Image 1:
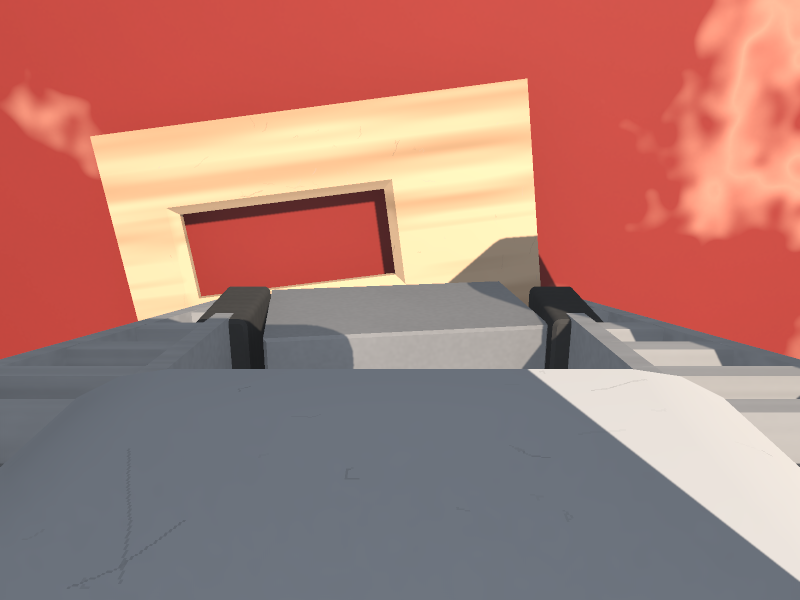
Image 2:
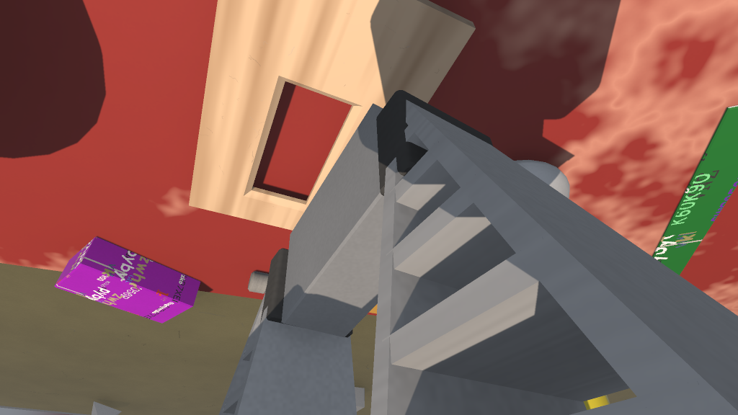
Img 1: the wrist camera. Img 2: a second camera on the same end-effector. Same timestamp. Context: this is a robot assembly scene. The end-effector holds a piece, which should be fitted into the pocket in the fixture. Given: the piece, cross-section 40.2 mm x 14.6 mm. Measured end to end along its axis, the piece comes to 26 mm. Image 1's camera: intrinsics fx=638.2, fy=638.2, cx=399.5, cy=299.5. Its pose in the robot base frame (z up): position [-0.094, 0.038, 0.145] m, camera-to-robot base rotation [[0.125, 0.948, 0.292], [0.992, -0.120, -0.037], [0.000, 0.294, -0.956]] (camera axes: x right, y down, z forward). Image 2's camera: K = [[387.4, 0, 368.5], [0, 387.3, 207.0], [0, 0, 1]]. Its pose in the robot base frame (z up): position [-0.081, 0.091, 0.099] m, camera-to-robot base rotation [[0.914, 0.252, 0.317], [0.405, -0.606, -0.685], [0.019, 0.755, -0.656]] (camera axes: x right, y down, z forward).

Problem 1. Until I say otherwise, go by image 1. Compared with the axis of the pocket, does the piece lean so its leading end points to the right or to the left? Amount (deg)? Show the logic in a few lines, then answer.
Leading end at [388, 323]
20 mm back along its center line: [404, 365]
If it were straight, that would be at [385, 367]
The difference has a component of 18.9 px to the right
At about 6.67 px/mm, that's 18.9 / 6.67 = 2.8 mm
Its back end leans asin(2.8 / 20) = 8° that way, so its leading end points to the left
Answer: 8 deg left
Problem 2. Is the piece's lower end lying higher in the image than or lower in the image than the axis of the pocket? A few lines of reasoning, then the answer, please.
Leading end at [388, 323], pocket at [287, 246]
Gap along the axis ≈ 28.2 mm
Pushed straight in, it lands at [390, 281]
Its miss has a component of 35.2 px toward the bottom of the picture
Scale that way ≈ 4.42 px/mm
Offset = 35.2 / 4.42 = 8.0 mm
Answer: Lower
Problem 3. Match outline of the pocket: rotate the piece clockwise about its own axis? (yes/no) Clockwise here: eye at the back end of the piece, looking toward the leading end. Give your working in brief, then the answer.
Across its leading end, its midline runs from [276, 329] to [494, 318]
Matched to the pocket, that would run from [278, 342] to [493, 306]
So it's rolled about 7° clockwise
Answer: No
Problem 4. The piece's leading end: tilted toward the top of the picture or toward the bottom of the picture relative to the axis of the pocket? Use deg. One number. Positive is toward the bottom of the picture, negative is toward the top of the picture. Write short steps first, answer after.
Leading end at [388, 323]
20 mm back along its center line: [404, 365]
If it were straight, that would be at [385, 367]
The difference has a component of 1.6 px toward the top of the picture
At about 6.17 px/mm, that's 1.6 / 6.17 = 0.3 mm
Its back end leans asin(0.3 / 20) = 1° that way, so its leading end points toward the bottom of the picture
Answer: +1
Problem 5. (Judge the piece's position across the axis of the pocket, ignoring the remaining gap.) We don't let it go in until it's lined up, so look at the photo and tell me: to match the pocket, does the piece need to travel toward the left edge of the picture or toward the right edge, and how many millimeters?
Toward the left edge, 22.4 mm
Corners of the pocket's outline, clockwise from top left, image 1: [177, 216], [383, 189], [395, 276], [196, 300]
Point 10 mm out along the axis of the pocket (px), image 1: [279, 257]
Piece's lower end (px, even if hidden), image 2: [354, 187]
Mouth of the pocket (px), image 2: [296, 156]
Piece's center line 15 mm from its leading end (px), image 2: [358, 234]
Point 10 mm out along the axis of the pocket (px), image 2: [293, 179]
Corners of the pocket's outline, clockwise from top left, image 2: [284, 84], [353, 109], [305, 208], [250, 193]
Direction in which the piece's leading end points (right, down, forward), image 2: [-0.08, -0.66, 0.75]
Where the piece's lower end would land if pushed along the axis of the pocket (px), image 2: [355, 114]
